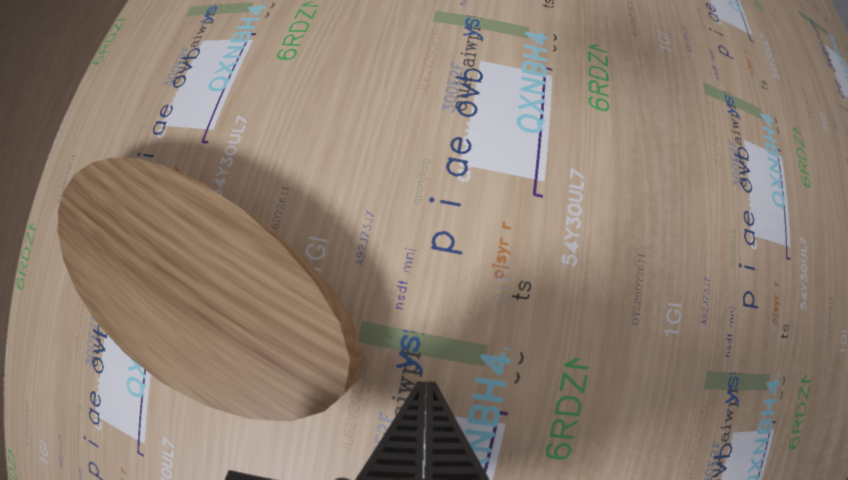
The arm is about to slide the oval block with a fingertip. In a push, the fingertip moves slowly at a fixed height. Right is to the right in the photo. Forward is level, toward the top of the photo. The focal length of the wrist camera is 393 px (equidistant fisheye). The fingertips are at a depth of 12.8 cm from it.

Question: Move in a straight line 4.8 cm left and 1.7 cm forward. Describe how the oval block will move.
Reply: It slides along with almost no turn.

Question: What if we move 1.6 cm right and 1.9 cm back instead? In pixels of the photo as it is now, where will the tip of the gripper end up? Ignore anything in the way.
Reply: [471, 439]

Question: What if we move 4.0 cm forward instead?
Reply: [426, 274]
